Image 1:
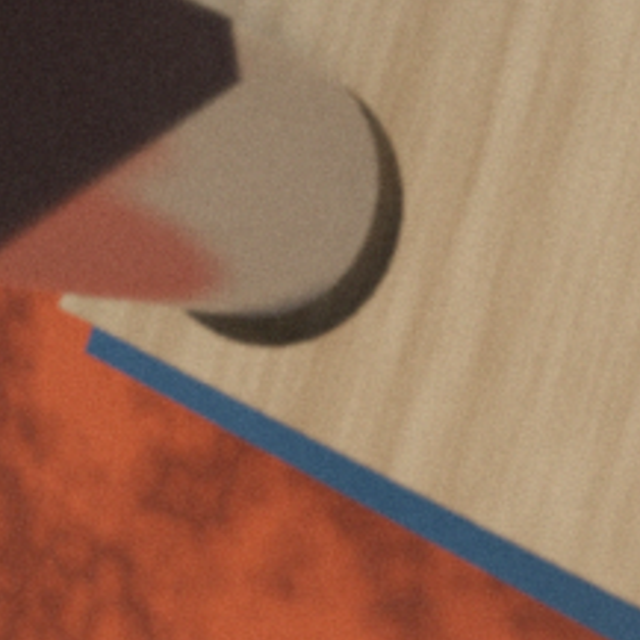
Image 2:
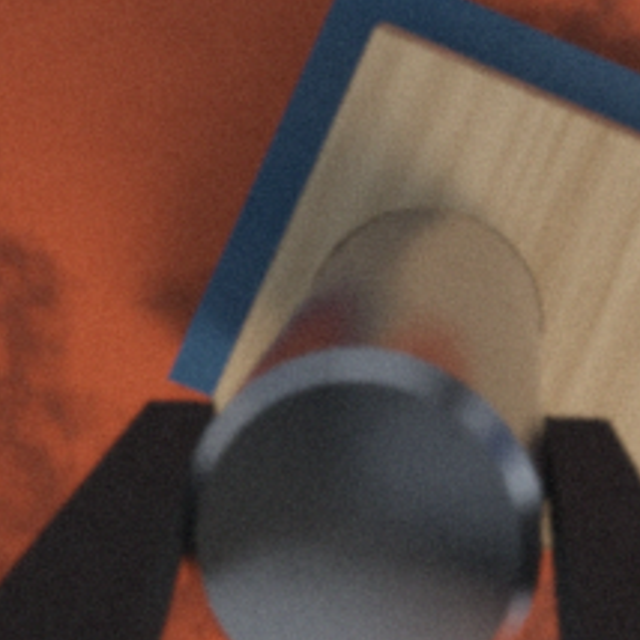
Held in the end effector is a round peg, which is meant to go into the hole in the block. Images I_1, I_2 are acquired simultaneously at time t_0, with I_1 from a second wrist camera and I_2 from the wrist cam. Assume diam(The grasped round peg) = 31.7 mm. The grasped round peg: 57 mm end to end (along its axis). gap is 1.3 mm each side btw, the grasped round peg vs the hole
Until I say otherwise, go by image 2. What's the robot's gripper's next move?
Swing the round peg's rear end 5.9 degrees to the right, pivoting on its tip. Shift the round peg 0.0019 m further from the camera. Then slide it straight in.
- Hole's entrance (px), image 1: [262, 199]
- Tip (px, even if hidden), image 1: [260, 181]
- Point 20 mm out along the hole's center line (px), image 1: [180, 169]
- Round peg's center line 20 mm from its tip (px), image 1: [161, 151]
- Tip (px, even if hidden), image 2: [428, 316]
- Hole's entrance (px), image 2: [423, 326]
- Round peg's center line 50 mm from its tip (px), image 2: [370, 499]
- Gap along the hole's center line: 0.0016 m
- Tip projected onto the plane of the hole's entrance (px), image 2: [428, 312]
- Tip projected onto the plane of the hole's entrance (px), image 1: [265, 183]
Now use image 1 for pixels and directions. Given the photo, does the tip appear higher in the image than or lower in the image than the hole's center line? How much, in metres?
Higher, 0.0020 m
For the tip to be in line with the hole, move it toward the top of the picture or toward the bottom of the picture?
Down
